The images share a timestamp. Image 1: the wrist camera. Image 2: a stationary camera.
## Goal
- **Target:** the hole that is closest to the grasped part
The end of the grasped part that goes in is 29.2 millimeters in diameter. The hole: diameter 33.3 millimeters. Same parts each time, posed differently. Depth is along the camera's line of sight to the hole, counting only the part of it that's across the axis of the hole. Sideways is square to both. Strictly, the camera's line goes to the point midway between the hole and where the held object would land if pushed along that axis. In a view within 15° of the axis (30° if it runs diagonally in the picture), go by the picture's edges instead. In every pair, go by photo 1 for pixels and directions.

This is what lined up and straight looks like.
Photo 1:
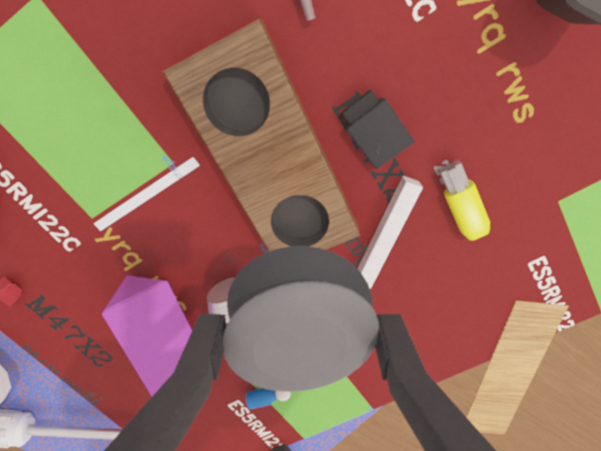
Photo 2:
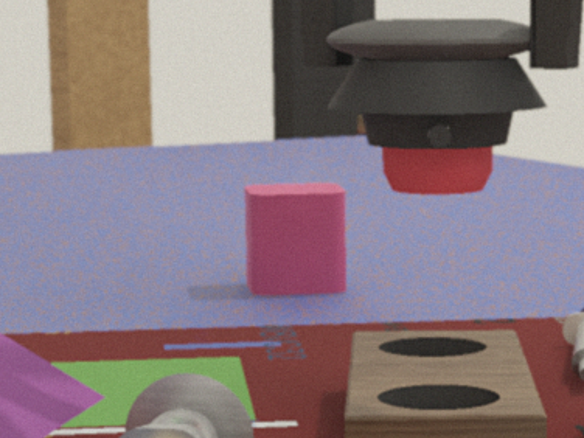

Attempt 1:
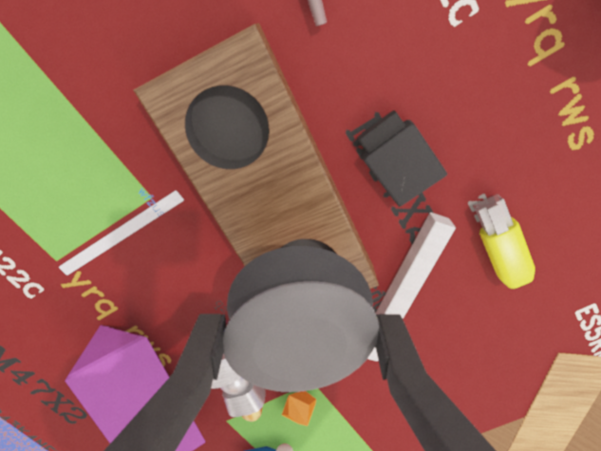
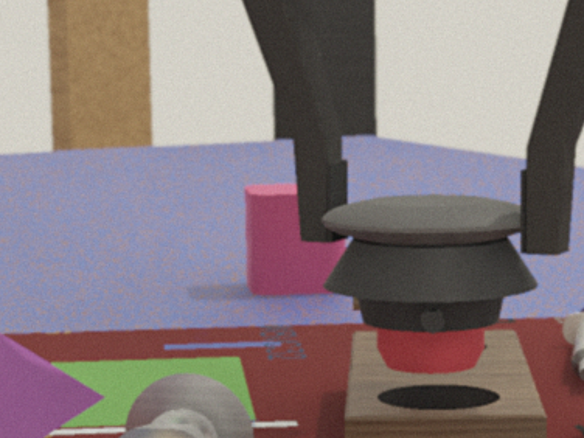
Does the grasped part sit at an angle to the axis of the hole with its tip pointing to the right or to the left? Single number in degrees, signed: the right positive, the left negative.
0
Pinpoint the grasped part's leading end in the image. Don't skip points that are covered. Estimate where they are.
(299, 278)
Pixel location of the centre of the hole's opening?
(305, 270)
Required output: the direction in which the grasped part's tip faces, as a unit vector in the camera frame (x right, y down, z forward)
[0.00, -0.45, 0.89]

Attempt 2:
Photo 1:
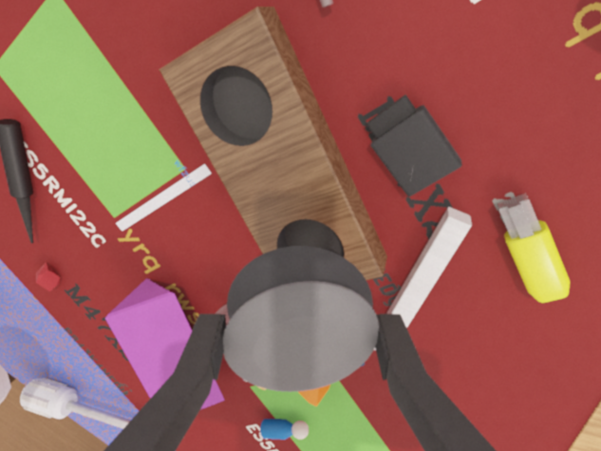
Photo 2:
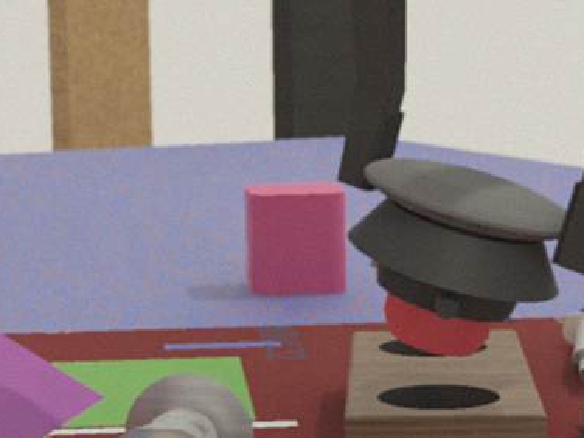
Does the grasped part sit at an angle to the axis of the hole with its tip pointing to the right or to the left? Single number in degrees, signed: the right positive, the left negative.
-15
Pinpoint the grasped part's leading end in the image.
(299, 278)
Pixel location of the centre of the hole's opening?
(309, 250)
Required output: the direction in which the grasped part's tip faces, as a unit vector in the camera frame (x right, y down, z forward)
[0.00, -0.45, 0.89]

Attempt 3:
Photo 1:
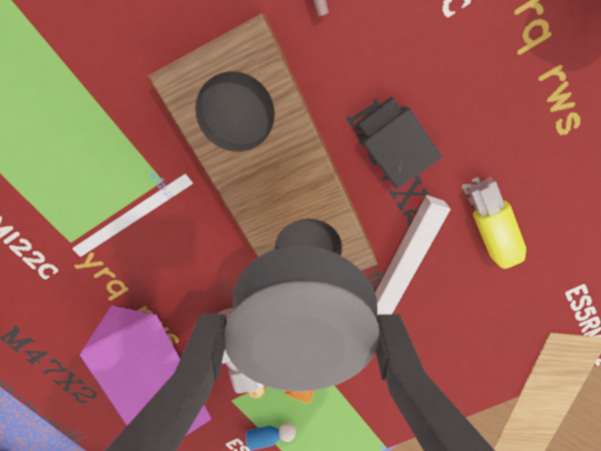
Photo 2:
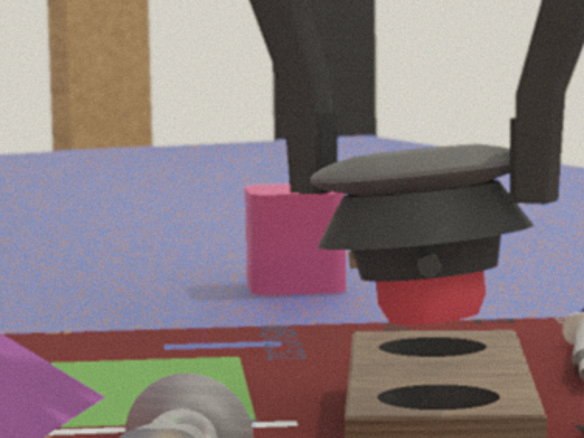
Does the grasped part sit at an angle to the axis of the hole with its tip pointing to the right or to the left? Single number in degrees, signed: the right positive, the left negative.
+6
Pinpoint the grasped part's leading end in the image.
(308, 278)
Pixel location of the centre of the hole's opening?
(308, 249)
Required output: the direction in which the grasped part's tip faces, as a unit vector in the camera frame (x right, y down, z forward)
[0.11, -0.44, 0.89]

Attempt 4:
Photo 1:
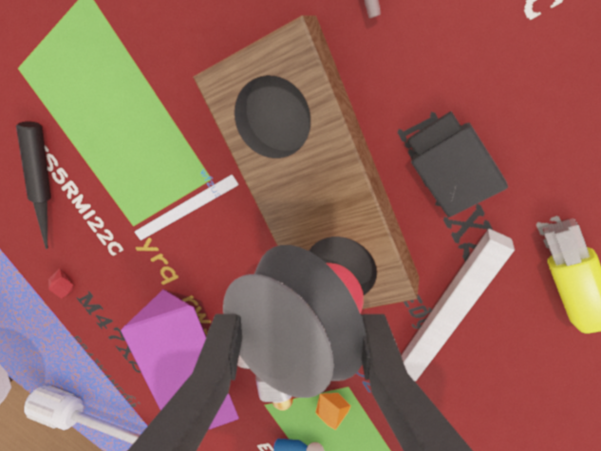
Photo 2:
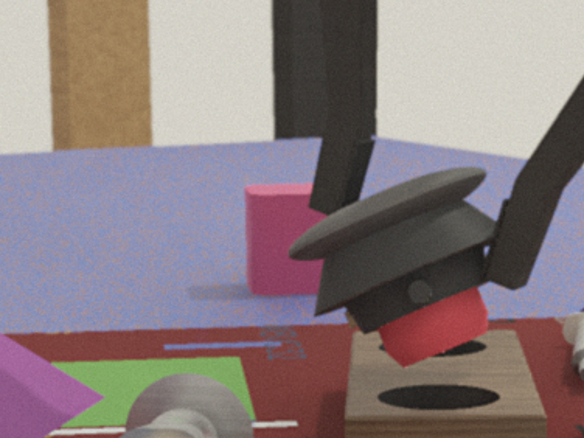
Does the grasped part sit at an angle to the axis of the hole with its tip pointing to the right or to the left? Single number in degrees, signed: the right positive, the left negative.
+24
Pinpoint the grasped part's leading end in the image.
(339, 290)
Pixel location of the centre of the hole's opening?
(340, 269)
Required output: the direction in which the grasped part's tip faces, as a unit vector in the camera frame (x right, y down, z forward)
[0.68, -0.32, 0.66]

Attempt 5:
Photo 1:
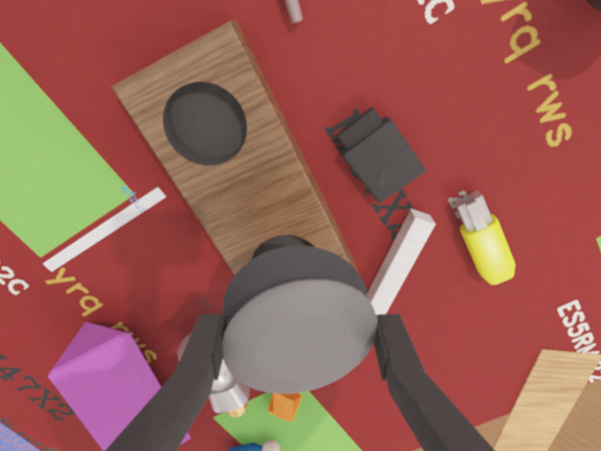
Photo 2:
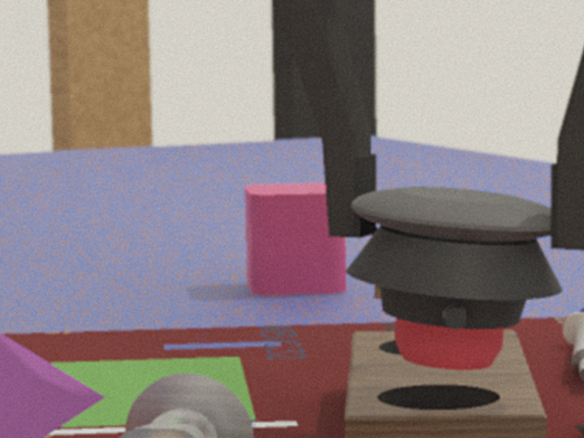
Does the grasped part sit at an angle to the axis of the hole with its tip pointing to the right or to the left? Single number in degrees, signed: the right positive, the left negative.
-5
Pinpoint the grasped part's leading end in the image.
(292, 280)
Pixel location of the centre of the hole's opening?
(286, 266)
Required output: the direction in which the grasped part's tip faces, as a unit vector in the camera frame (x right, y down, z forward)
[-0.09, -0.42, 0.90]
